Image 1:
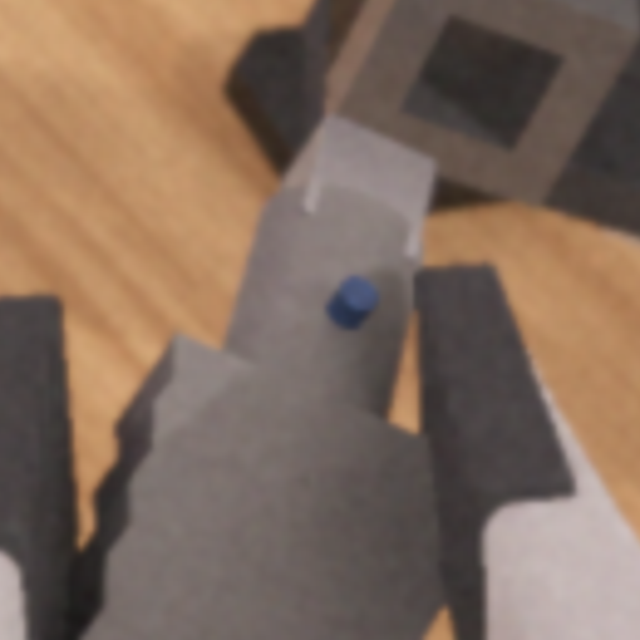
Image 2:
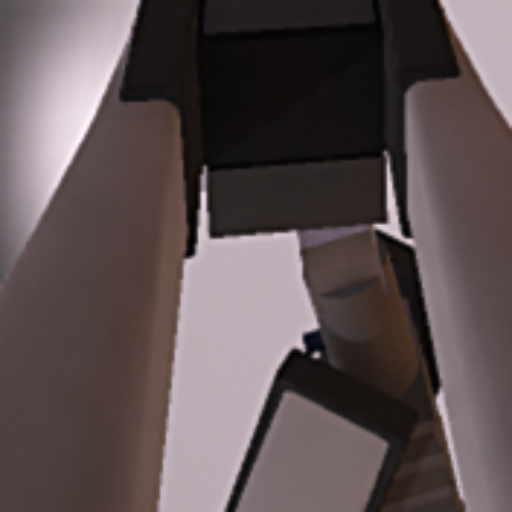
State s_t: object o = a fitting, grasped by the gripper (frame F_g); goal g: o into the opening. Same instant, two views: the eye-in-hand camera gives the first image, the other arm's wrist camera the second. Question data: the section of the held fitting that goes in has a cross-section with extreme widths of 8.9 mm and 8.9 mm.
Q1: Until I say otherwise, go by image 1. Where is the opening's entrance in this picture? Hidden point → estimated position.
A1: (481, 84)
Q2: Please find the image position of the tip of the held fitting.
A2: (358, 169)
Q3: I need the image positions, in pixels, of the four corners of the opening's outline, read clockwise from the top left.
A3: (450, 13), (566, 57), (512, 152), (397, 111)
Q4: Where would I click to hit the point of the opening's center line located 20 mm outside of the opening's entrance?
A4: (490, 238)
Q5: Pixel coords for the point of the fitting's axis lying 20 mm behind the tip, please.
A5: (308, 372)
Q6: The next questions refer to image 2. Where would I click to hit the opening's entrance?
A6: (297, 180)
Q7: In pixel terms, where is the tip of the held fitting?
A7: (330, 216)
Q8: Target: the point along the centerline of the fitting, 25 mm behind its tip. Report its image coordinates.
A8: (375, 362)
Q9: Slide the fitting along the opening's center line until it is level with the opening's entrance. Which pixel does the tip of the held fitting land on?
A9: (328, 136)
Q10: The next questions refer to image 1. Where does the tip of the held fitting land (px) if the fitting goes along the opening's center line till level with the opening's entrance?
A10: (360, 85)
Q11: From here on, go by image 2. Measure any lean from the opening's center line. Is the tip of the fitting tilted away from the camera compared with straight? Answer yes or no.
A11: no
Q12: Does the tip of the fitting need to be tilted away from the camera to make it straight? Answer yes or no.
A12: yes
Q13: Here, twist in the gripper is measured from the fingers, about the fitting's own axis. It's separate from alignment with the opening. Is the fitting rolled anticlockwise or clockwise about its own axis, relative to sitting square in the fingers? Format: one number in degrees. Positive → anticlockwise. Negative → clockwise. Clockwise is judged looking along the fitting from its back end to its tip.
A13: -25
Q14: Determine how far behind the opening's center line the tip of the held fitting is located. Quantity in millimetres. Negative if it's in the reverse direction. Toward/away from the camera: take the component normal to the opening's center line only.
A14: 8.9
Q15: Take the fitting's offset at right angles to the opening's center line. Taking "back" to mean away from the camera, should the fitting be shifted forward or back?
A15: forward
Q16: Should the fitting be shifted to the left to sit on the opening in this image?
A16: Yes
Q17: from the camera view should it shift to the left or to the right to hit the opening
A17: to the left
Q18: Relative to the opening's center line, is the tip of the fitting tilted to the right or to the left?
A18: left
